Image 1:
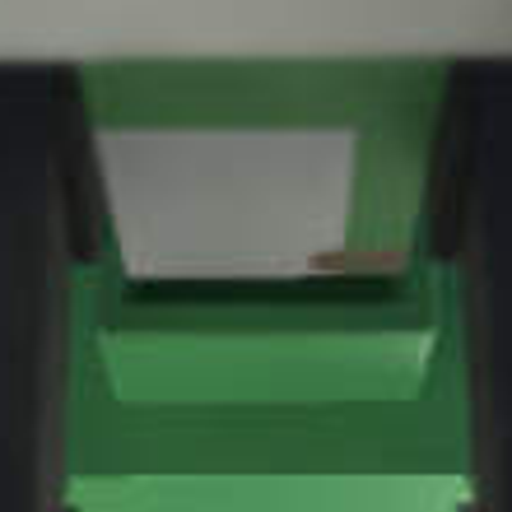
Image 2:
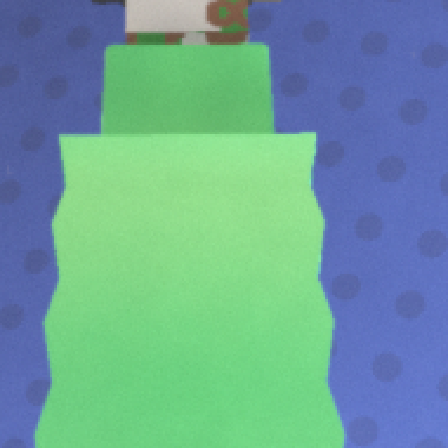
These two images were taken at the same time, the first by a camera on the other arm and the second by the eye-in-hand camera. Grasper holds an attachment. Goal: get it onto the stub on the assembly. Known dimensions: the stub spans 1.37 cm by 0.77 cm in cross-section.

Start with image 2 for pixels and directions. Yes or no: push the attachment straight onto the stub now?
Yes. It's lined up and straight, so slide it straight on.
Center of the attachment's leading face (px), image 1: x=264, y=221
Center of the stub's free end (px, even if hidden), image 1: x=264, y=205
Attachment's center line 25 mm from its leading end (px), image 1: x=266, y=320
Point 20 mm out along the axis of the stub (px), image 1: x=265, y=289
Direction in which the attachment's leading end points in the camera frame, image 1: [-0.02, -0.45, -0.89]
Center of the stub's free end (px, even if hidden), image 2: x=187, y=66
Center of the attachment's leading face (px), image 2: x=187, y=84
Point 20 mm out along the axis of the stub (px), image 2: x=187, y=193
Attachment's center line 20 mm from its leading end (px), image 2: x=188, y=215
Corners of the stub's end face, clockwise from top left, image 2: x=137, y=48, x=236, y=48, x=235, y=82, x=139, y=83
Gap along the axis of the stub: 3 mm
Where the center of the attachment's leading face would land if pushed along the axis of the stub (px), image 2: x=187, y=65
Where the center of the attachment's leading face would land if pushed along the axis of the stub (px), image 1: x=264, y=206
